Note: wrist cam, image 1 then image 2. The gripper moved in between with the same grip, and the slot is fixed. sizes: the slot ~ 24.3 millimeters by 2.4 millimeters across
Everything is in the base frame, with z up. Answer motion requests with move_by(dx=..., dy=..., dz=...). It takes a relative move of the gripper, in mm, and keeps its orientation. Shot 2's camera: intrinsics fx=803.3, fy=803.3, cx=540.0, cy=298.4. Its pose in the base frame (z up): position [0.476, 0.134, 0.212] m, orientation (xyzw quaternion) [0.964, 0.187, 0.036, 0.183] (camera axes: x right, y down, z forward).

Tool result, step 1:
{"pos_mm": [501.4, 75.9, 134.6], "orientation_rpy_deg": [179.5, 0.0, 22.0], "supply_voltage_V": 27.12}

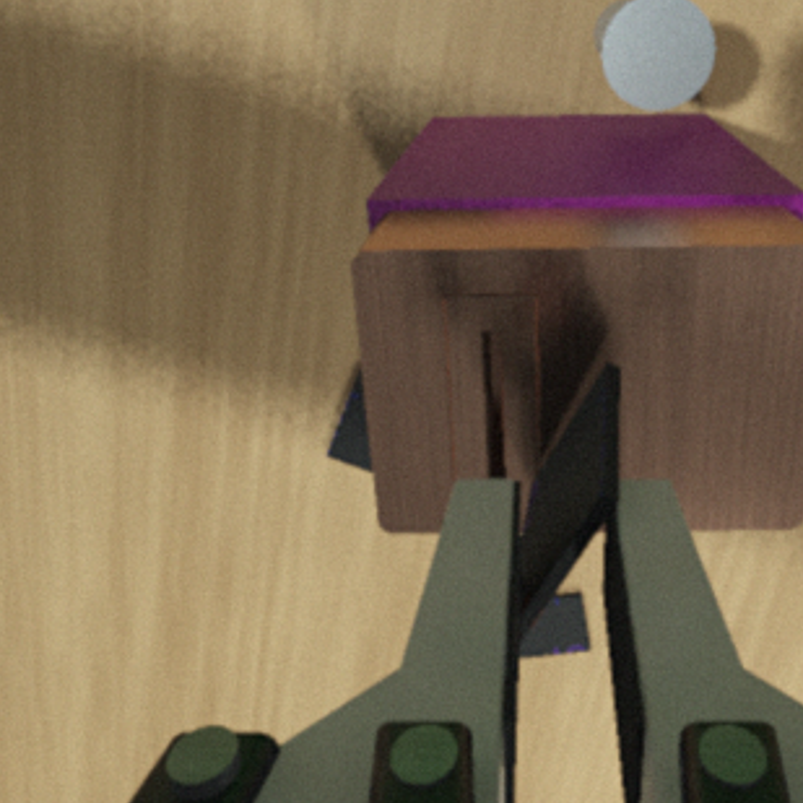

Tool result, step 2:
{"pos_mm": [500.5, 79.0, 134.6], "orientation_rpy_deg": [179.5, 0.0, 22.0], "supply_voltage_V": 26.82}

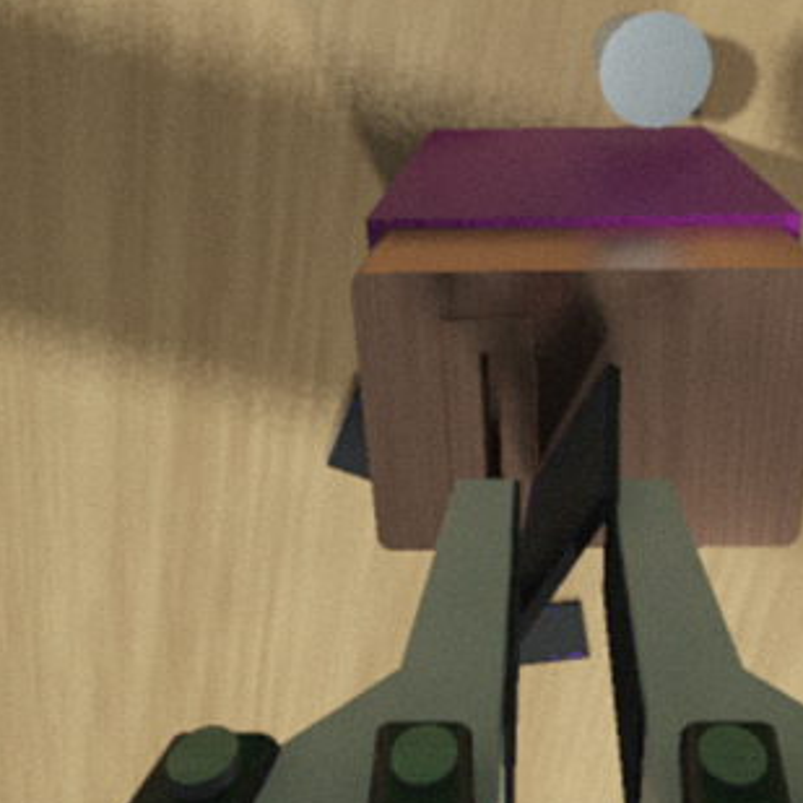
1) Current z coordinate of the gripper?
134.6
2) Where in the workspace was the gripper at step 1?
[501.4, 75.9, 134.6]
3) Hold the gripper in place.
move_by(dx=0.0, dy=0.0, dz=0.0)
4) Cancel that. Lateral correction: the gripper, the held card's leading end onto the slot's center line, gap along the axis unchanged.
move_by(dx=-11.0, dy=-5.0, dz=0.0)
